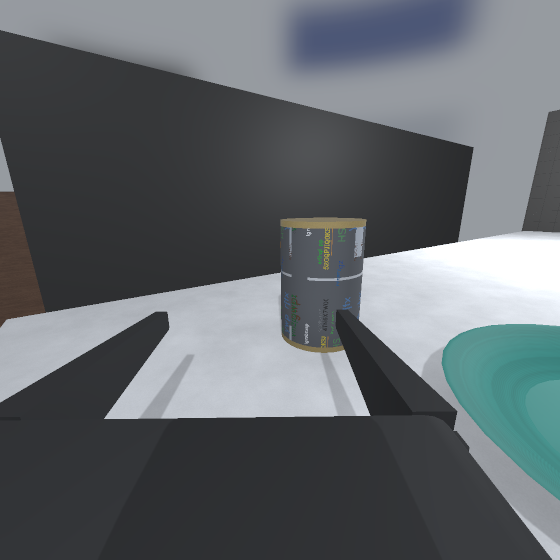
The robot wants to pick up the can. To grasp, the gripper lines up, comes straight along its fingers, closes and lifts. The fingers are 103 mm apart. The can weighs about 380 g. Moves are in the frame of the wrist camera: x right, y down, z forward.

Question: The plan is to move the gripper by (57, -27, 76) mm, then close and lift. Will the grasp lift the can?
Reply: Yes.

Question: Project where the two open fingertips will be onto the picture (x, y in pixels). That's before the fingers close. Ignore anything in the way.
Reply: (267, 277) and (381, 276)

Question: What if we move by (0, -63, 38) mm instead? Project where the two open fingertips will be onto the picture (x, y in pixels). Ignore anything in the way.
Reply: (189, 229) and (325, 227)

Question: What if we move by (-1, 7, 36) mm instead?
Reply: (187, 322) and (324, 320)

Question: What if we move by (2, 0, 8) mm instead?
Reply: (176, 318) and (336, 316)

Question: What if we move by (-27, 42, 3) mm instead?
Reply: (126, 387) and (291, 385)

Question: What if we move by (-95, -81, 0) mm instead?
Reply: (13, 187) and (181, 186)

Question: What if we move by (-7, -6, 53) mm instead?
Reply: (187, 302) and (313, 301)

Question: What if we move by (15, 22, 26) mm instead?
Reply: (204, 345) and (348, 343)

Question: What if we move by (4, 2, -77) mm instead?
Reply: (84, 359) and (398, 355)
